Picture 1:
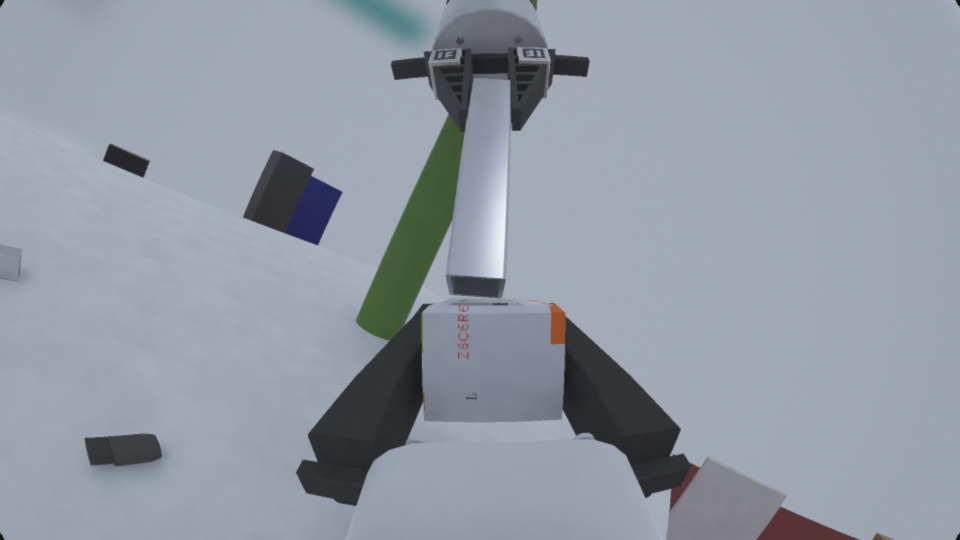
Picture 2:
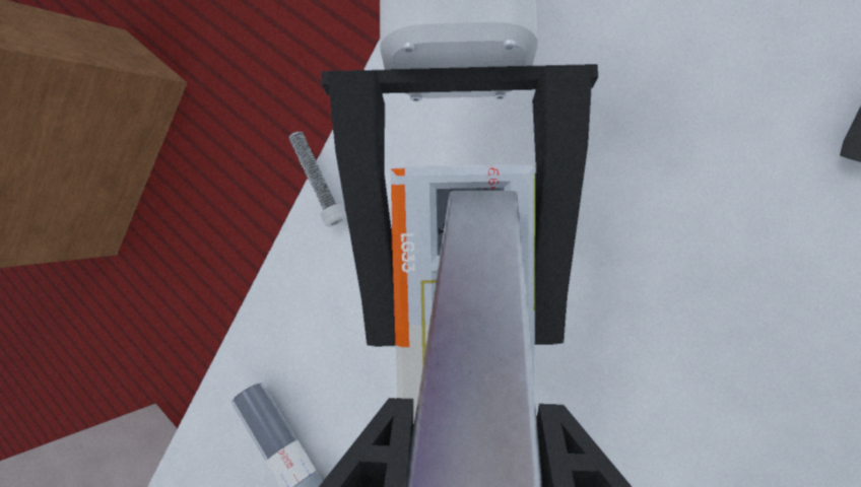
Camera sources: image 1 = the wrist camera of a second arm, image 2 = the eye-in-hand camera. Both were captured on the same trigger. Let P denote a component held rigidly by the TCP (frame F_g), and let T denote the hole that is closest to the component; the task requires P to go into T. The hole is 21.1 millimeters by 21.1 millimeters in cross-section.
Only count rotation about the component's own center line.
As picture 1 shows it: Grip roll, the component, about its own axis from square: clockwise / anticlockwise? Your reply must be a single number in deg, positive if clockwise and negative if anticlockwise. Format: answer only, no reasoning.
3.5

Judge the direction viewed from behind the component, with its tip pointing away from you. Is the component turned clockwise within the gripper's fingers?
No

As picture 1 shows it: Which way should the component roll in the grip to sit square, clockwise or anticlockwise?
Anticlockwise

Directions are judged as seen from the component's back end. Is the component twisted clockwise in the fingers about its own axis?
No
